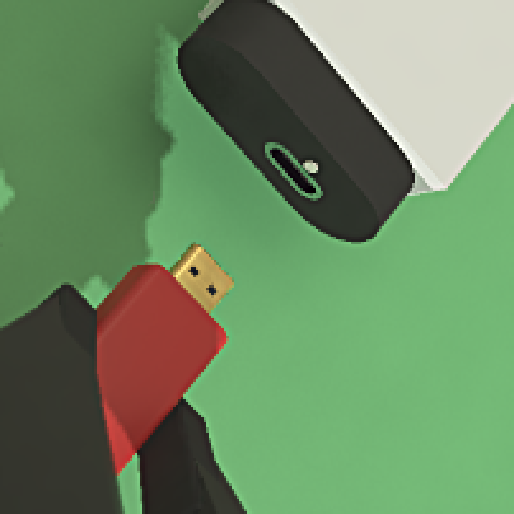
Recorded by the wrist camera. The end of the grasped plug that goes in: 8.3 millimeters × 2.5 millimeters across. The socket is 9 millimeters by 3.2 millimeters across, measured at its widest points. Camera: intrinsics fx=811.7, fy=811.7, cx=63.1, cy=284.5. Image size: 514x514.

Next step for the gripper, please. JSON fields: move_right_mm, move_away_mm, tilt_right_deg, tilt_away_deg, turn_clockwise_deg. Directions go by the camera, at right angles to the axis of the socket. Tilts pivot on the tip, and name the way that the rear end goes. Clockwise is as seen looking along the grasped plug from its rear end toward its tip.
{"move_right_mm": 0.0, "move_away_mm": -0.1, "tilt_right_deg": 0, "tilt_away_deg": 0, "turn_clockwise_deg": 0}

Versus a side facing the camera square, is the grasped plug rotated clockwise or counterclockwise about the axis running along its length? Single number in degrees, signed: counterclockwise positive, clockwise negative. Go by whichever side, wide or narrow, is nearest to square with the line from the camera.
-19
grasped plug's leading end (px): [213, 263]
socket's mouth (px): [293, 171]
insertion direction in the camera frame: [0.65, -0.72, 0.24]
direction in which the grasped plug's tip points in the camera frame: [0.65, -0.72, 0.24]
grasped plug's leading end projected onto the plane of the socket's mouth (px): [292, 171]
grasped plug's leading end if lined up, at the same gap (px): [214, 263]
